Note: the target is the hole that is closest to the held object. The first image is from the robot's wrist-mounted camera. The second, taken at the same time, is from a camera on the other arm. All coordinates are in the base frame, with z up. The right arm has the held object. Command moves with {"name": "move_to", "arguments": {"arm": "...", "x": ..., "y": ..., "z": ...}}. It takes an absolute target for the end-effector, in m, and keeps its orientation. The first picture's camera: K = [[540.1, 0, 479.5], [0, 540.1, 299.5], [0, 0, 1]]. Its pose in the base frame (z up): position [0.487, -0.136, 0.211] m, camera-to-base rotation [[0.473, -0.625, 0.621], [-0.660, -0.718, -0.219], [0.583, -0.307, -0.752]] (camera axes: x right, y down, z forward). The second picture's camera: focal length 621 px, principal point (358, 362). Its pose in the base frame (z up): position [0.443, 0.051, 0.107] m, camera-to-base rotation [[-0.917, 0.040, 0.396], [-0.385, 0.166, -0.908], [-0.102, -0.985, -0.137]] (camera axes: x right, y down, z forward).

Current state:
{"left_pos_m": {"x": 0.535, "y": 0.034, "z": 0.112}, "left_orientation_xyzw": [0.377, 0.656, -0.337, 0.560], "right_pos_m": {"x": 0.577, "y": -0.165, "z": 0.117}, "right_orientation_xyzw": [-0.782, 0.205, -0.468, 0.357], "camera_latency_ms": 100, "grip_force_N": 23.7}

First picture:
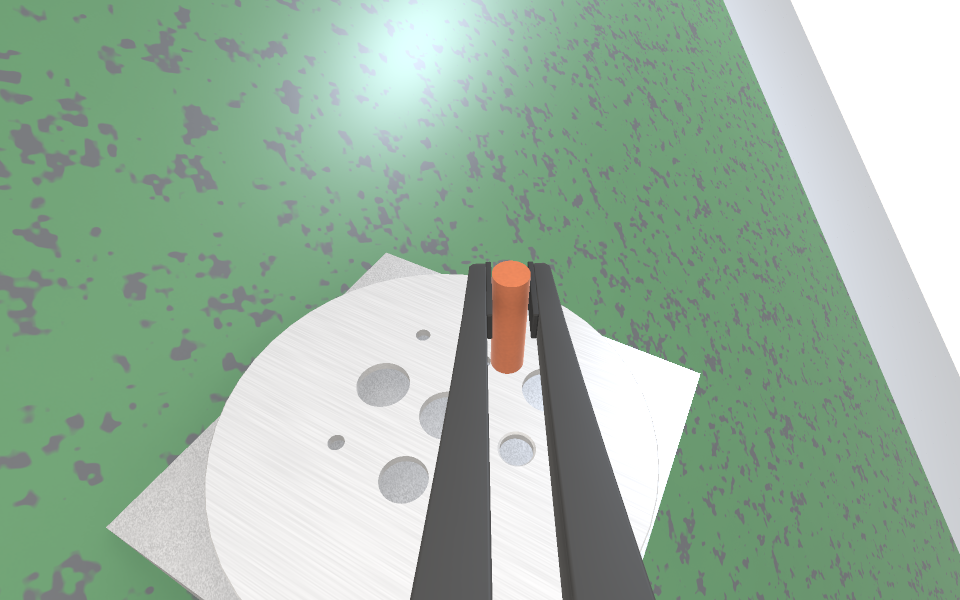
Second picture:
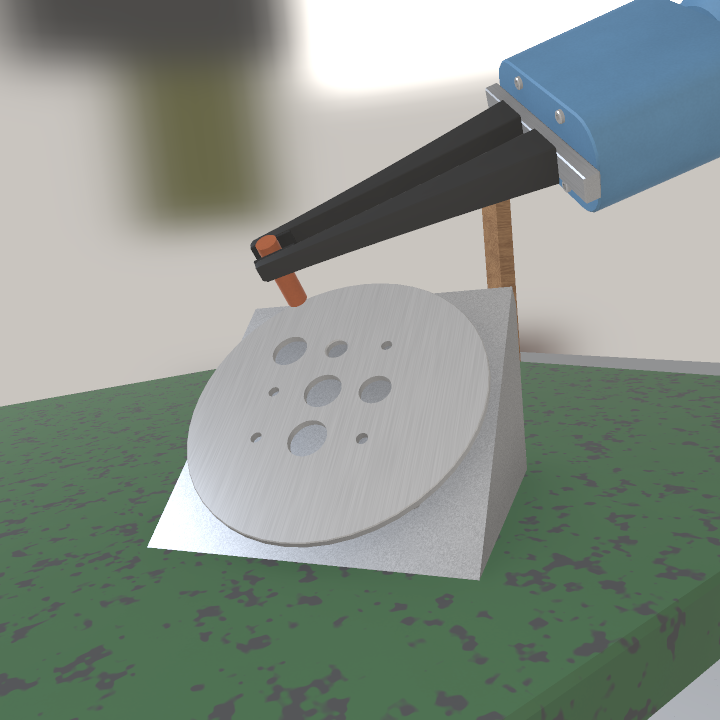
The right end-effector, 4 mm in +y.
{"name": "move_to", "arguments": {"arm": "right", "x": 0.577, "y": -0.161, "z": 0.117}}
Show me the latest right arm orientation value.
[-0.782, 0.205, -0.468, 0.357]
